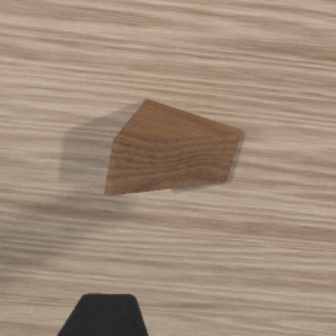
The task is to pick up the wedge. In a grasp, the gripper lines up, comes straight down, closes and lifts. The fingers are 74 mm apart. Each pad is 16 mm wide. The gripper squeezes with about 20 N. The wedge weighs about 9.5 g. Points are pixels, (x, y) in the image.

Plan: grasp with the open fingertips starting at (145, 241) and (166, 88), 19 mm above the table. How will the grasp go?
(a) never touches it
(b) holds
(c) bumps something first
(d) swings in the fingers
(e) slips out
b
